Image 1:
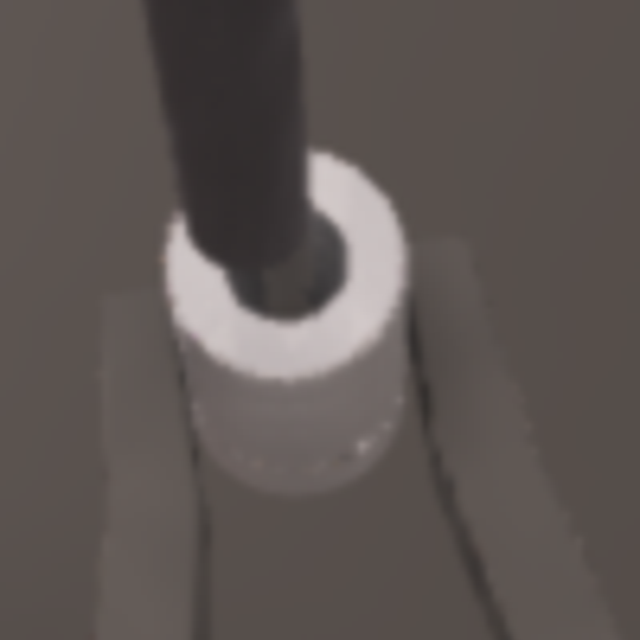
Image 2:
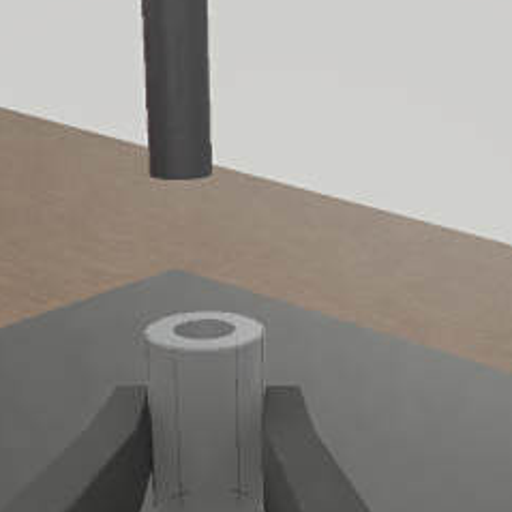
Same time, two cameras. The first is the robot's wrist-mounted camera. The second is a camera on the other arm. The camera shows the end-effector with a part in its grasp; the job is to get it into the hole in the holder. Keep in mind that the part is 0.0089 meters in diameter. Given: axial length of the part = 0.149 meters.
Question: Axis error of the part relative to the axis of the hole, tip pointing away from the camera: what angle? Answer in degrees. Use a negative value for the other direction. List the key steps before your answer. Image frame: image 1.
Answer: If it were straight, the part would be seen about 17° from end-on
It's seen about 17° from end-on
Its back end leans 17 - 17 = 0°
So: 0
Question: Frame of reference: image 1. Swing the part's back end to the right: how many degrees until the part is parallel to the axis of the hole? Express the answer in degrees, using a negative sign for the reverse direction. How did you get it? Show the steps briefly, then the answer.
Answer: Tip at (247, 210)
30 mm back along its center line: (230, 70)
If it were straight, that would be at (230, 70)
The difference has a component of 0.0 px to the right
At about 16.51 px/mm, that's 0.0 / 16.51 = 0.0 mm
Its back end leans asin(0.0 / 30) = 0° that way
So: 0
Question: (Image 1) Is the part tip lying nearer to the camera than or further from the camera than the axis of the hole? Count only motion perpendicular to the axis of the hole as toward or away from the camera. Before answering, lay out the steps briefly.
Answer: Image 1: tip at (247, 210), hole at (286, 261)
Image 2: tip at (180, 174), hole at (204, 329)
Let g be the gap along the axis, d the offset away from image 1's camera, and s the offset to the right in image 1
s ≈ -2.4 mm
In image 1 it looks 3.7 mm out along the axis: 0.27 g + 0.96 d + 0.01 s = 3.7
In image 2 it looks 22.0 mm out along the axis: 0.95 g + 0.32 d - 0.04 s = 22.0
Solving: g = 24.0 mm, d = -2.9 mm
So: Nearer
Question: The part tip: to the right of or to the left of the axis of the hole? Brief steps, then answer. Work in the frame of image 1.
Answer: Tip at (247, 210), hole at (286, 261)
Gap along the axis ≈ 24.1 mm
Pushed straight in, it lands at (258, 302)
Its miss has a component of 31.6 px to the left
Scale that way ≈ 13.41 px/mm
Offset = 31.6 / 13.41 = 2.4 mm
So: Left
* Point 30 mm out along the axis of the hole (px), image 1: (274, 140)
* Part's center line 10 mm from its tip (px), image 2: (178, 101)
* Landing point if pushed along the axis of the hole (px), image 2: (186, 335)
